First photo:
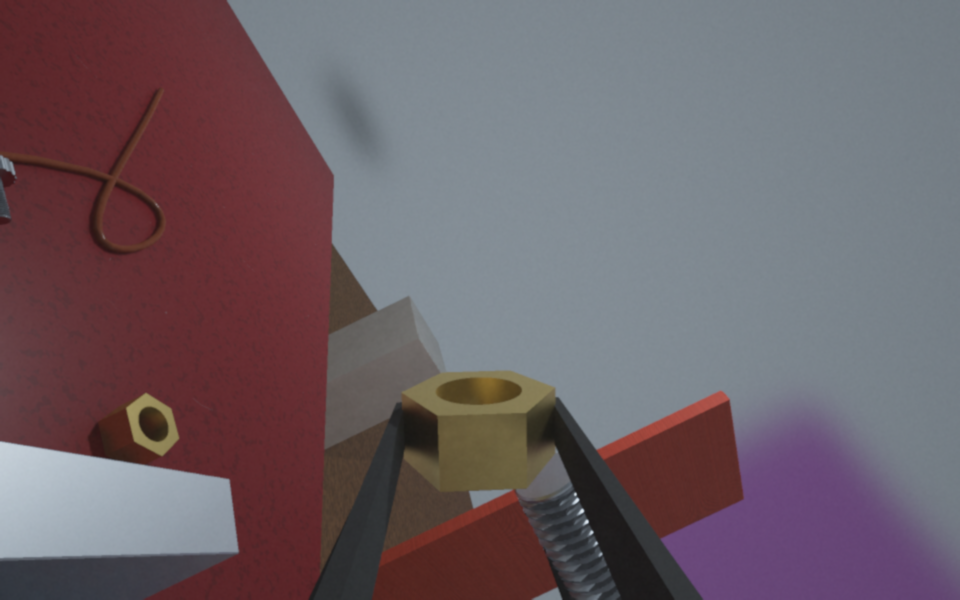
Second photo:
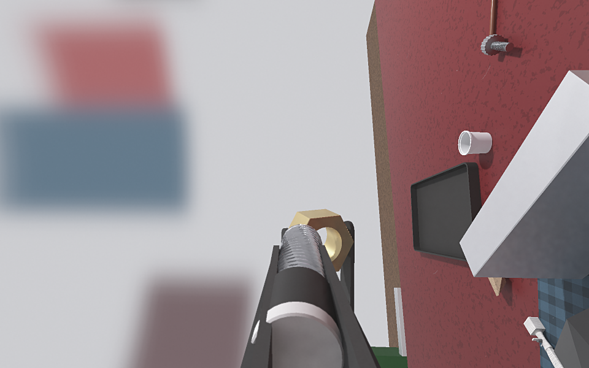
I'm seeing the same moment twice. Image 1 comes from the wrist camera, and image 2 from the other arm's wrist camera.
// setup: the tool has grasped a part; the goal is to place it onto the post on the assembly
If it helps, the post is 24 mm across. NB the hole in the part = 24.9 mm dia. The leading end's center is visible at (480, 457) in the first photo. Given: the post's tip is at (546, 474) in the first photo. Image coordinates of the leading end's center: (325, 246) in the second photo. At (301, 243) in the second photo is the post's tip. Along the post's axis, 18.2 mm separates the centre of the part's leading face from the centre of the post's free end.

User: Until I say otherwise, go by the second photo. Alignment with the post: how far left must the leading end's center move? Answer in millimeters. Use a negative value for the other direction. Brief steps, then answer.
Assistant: Leading end at (325, 246), post at (301, 243)
Gap along the axis ≈ 18.2 mm
Pushed straight on, it lands at (327, 256)
Its miss has a component of 24.3 px right
Scale that way ≈ 1.71 px/mm
Offset = 24.3 / 1.71 = 14.2 mm
Final answer: +14.2

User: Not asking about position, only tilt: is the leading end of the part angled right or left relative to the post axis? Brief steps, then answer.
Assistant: Leading end at (325, 246)
10 mm back along its center line: (318, 241)
If it were straight, that would be at (324, 241)
The difference has a component of 6.2 px left
At about 1.48 px/mm, that's 6.2 / 1.48 = 4.2 mm
Its back end leans asin(4.2 / 10) = 25° that way, so its leading end points right
Final answer: Right

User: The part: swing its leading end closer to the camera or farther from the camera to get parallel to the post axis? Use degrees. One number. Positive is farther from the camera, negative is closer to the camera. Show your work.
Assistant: Leading end at (325, 246)
10 mm back along its center line: (318, 241)
If it were straight, that would be at (324, 241)
The difference has a component of 0.6 px closer to the camera
At about 1.43 px/mm, that's 0.6 / 1.43 = 0.4 mm
Its back end leans asin(0.4 / 10) = 2° that way, so its leading end points farther from the camera
Final answer: -2

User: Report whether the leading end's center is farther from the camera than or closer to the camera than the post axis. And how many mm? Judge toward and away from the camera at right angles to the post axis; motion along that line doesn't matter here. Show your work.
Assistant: The second photo: leading end at (325, 246), post at (301, 243)
The first photo: leading end at (480, 457), post at (546, 474)
Let g be the gap along the axis, d the offset away from the second photo's camera, and s the offset to the right in the second photo
s ≈ 14.2 mm
In the second photo it looks -1.0 mm out along the axis: 0.32 g - 0.94 d + 0.11 s = -1.0
In the first photo it looks 12.5 mm out along the axis: 0.87 g - 0.48 d + 0.06 s = 12.5
Solving: g = 18.3 mm, d = 9.0 mm
Final answer: 9.0 mm farther
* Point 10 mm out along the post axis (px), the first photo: (533, 447)
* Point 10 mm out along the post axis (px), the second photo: (302, 237)
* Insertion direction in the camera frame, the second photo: [-0.05, 0.13, -0.99]
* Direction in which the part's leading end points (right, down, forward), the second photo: [0.38, 0.13, -0.92]
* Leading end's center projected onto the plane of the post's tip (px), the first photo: (506, 508)
